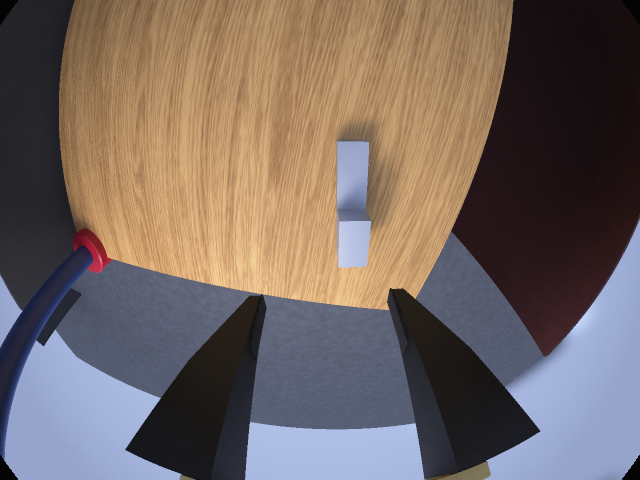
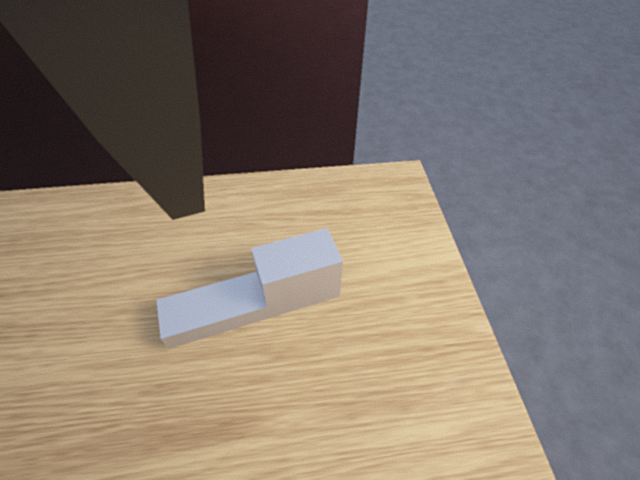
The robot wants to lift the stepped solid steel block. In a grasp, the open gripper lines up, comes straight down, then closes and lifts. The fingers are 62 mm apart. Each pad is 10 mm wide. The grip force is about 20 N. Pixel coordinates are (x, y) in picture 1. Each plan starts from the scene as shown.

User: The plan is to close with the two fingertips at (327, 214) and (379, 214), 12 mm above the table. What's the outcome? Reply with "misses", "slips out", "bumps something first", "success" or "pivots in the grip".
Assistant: success

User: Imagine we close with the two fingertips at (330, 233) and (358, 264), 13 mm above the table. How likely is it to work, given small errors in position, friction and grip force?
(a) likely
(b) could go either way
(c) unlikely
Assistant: c

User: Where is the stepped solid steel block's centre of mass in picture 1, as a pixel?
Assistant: (351, 215)

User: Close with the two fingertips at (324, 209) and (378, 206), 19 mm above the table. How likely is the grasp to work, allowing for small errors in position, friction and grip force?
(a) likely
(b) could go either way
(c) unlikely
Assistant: a
